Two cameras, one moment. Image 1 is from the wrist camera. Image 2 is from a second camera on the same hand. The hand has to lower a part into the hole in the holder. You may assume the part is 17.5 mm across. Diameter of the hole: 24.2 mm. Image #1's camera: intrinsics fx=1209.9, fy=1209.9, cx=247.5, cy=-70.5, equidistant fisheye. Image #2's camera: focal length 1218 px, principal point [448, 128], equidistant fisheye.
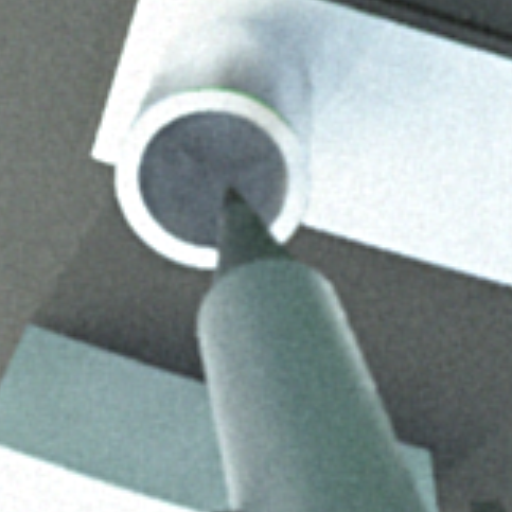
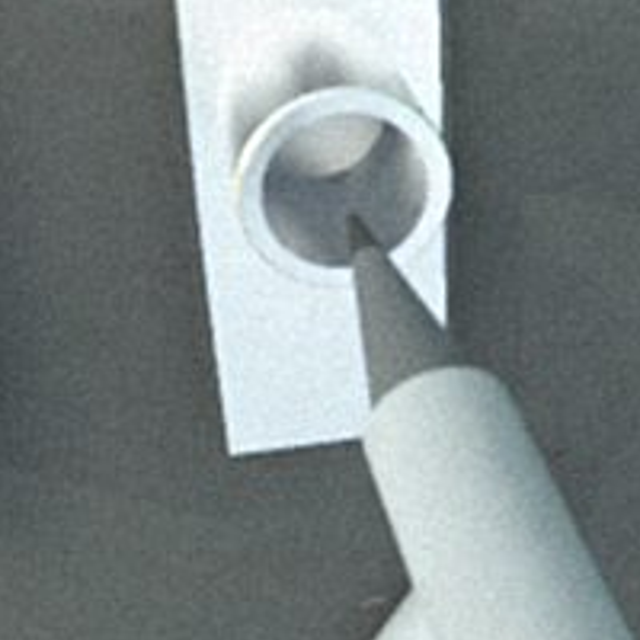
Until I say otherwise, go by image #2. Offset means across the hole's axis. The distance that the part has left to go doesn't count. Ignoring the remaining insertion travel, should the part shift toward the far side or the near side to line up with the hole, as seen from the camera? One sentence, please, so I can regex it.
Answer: It should shift toward the near side.

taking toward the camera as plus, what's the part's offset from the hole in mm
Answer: -3 mm

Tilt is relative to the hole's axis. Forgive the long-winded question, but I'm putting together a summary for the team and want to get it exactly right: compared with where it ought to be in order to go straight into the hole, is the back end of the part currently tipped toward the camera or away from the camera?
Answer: Away

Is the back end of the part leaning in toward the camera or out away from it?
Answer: away
